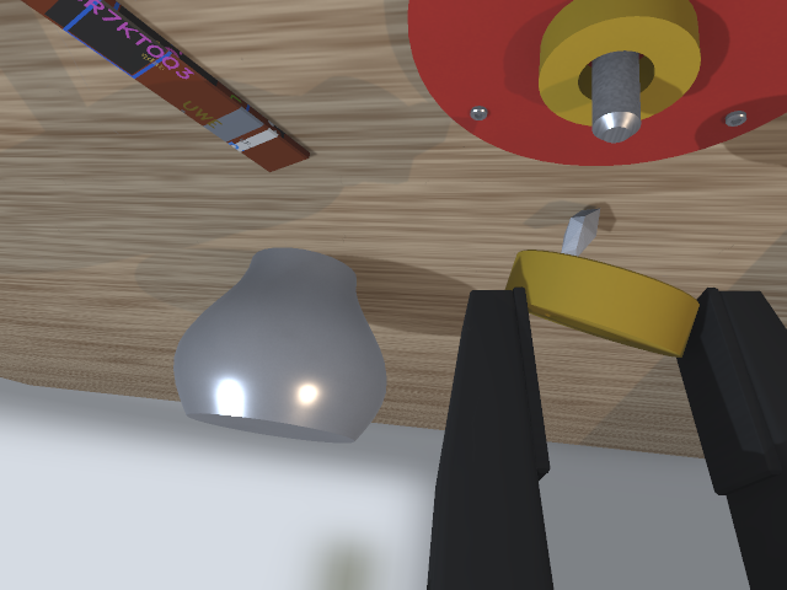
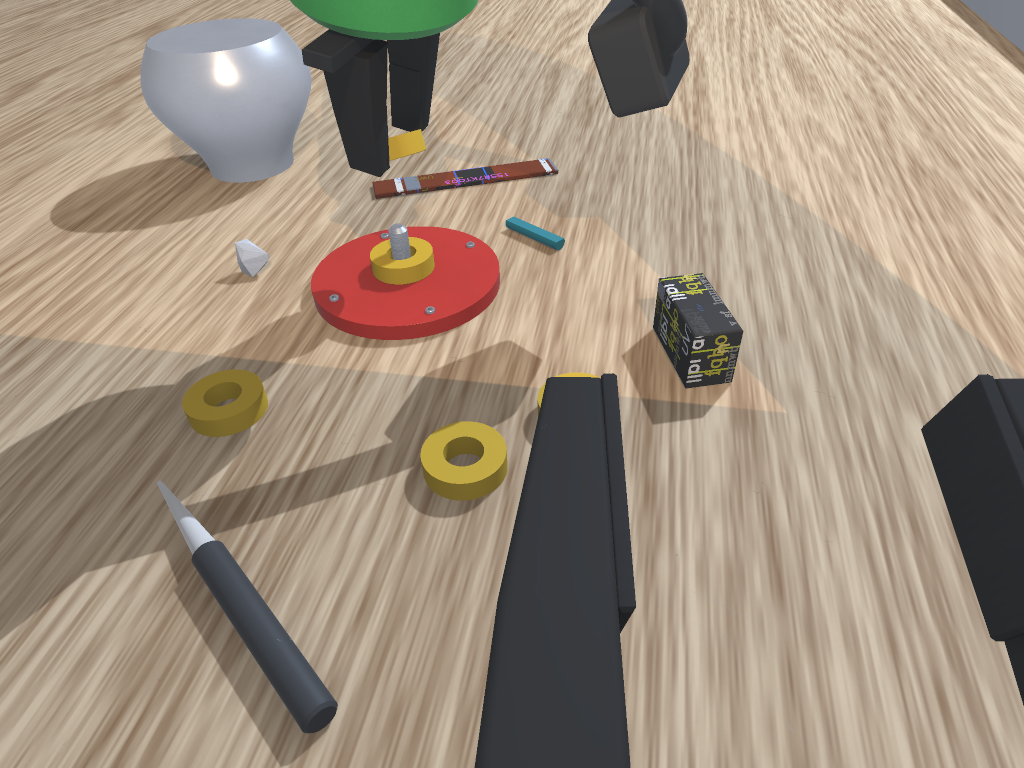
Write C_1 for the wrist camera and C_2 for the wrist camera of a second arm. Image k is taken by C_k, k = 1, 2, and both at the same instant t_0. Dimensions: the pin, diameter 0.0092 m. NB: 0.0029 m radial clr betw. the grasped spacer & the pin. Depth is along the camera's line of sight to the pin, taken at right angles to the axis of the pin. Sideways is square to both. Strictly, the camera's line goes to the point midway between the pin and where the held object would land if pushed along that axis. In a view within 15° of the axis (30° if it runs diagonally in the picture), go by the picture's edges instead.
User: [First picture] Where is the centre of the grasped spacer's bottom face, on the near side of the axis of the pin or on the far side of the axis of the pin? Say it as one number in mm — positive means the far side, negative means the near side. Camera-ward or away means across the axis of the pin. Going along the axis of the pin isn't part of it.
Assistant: -2.6

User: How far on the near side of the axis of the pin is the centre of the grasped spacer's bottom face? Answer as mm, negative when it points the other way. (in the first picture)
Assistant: 2.6

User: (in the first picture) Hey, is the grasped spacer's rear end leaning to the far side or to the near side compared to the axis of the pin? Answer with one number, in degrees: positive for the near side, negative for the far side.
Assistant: -14

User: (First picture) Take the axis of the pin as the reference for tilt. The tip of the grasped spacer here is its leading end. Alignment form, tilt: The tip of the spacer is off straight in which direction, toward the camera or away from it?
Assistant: The tip is off straight by 14° toward the camera.

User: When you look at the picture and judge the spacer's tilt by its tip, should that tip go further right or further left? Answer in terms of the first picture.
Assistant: The tip should go further left.

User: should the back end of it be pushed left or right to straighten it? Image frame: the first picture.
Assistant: right
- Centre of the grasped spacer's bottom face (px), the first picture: [603, 278]
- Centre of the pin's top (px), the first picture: [616, 135]
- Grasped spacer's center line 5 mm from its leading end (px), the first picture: [594, 305]
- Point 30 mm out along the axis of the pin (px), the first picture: [618, 272]
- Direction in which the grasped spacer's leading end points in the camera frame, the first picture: [0.32, -0.95, 0.01]
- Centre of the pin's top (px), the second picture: [397, 225]
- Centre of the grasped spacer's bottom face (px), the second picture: [393, 158]
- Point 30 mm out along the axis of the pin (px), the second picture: [387, 166]
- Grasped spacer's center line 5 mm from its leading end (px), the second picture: [390, 147]
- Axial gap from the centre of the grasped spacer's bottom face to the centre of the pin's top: 32.4 mm
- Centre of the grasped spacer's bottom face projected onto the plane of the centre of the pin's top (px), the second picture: [403, 223]
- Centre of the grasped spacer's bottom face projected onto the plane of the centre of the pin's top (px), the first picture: [602, 128]
